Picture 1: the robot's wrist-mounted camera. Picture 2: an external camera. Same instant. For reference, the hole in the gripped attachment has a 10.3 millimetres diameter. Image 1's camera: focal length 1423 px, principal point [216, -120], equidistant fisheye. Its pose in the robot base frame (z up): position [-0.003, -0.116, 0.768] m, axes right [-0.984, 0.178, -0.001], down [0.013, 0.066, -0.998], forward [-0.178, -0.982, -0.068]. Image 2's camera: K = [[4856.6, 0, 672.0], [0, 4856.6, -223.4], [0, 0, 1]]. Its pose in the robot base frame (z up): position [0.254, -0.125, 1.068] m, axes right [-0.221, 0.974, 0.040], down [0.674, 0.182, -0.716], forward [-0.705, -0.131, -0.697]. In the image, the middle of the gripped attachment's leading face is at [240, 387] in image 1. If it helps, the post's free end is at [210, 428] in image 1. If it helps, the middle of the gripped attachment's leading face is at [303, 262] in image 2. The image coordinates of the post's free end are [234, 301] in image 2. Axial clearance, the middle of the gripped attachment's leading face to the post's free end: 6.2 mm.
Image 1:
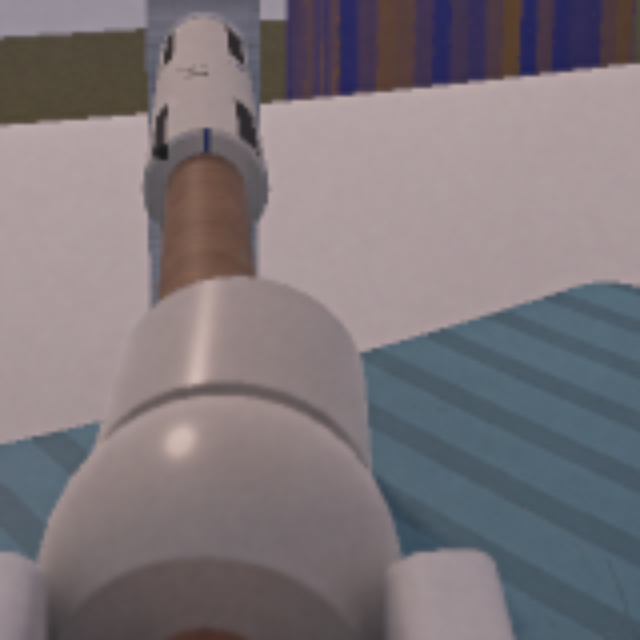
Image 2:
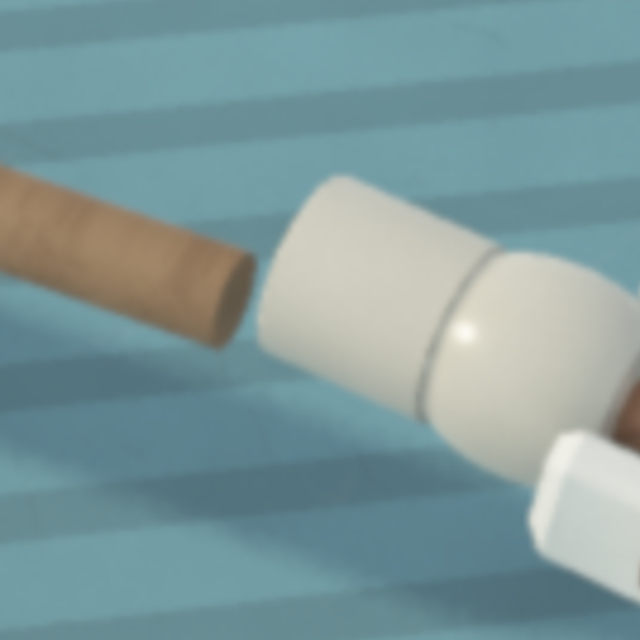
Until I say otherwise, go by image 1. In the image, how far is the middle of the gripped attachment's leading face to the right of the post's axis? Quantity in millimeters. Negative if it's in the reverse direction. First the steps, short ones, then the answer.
Leading end at [240, 387], post at [210, 428]
Gap along the axis ≈ 6.2 mm
Pushed straight on, it lands at [238, 353]
Its miss has a component of 31.2 px to the right
Scale that way ≈ 13.33 px/mm
Offset = 31.2 / 13.33 = 2.3 mm
Final answer: +2.3
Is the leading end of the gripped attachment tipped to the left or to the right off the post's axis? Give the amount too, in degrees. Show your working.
Leading end at [240, 387]
20 mm back along its center line: [225, 540]
If it were straight, that would be at [250, 526]
The difference has a component of 26.3 px to the left
At about 17.41 px/mm, that's 26.3 / 17.41 = 1.5 mm
Its tail end leans asin(1.5 / 20) = 4° that way, so its leading end points to the right
Final answer: 4 degrees right
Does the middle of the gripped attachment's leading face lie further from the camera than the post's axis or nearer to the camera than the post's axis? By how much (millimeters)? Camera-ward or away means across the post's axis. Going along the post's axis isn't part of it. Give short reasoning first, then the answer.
Image 1: leading end at [240, 387], post at [210, 428]
Image 2: leading end at [303, 262], post at [234, 301]
Let g be the gap along the axis, d the offset away from image 1's camera, and s the offset to the right in image 1
s ≈ 2.3 mm
In image 1 it looks -2.9 mm out along the axis: 0.44 g + 0.9 d - 0.02 s = -2.9
In image 2 it looks 4.8 mm out along the axis: 0.96 g + 0.25 d + 0.16 s = 4.8
Solving: g = 6.2 mm, d = -6.2 mm
Final answer: 6.2 mm nearer
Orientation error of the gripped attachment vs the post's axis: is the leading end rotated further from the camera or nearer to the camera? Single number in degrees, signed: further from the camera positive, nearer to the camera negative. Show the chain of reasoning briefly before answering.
Leading end at [240, 387]
20 mm back along its center line: [225, 540]
If it were straight, that would be at [250, 526]
The difference has a component of 13.1 px further from the camera
At about 14.52 px/mm, that's 13.1 / 14.52 = 0.9 mm
Its tail end leans asin(0.9 / 20) = 3° that way, so its leading end points nearer to the camera
Final answer: -3
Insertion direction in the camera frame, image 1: [-0.01, -0.07, 1.00]
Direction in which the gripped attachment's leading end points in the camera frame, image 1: [0.06, -0.12, 0.99]
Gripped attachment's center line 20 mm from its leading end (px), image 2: [497, 351]
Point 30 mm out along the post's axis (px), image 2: [533, 406]
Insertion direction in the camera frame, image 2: [-0.92, -0.29, 0.25]
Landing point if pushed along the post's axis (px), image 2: [242, 241]
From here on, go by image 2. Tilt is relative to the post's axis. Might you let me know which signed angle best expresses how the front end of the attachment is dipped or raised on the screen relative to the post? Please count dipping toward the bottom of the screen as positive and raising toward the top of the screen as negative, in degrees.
-5°
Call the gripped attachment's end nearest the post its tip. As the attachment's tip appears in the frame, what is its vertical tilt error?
Tip tilted up
